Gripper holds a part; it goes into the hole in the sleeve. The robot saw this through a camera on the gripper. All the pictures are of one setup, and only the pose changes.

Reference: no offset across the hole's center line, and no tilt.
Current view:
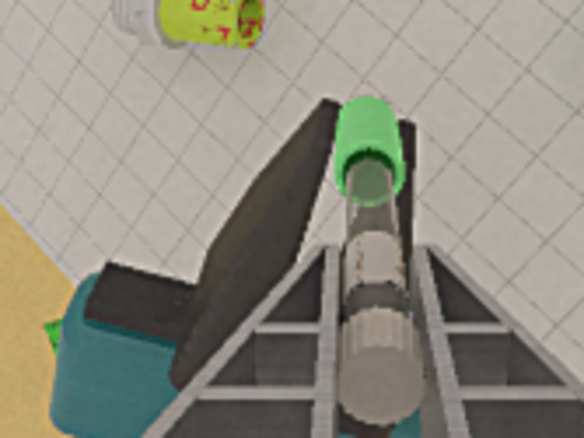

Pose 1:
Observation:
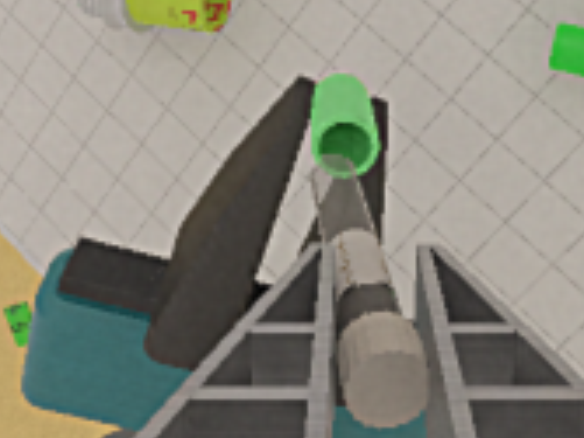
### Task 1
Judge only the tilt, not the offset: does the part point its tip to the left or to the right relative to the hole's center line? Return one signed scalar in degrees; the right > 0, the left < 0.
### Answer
-5

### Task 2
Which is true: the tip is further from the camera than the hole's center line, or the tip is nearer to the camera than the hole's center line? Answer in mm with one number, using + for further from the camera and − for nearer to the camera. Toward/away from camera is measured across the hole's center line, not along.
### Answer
+0.9

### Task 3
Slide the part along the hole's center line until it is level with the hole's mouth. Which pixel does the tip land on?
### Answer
(330, 152)

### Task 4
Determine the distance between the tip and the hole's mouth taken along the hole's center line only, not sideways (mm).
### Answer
8.7 mm

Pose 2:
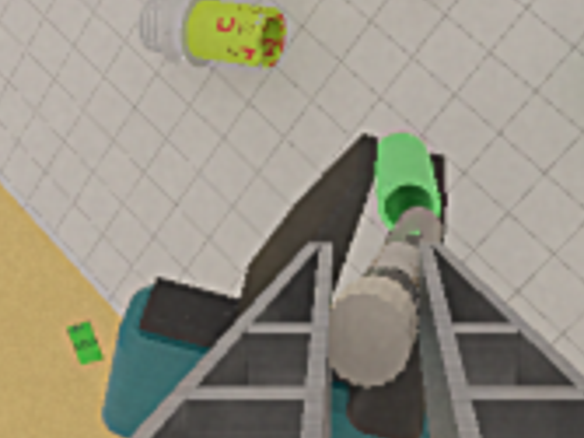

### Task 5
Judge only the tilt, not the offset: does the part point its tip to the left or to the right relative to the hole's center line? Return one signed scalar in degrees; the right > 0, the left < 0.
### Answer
+9

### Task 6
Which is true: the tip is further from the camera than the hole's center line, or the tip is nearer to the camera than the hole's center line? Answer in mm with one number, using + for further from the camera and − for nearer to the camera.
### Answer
-5.3

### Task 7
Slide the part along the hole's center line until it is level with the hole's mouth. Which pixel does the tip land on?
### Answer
(411, 182)

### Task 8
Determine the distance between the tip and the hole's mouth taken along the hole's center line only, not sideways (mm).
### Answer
19.3 mm
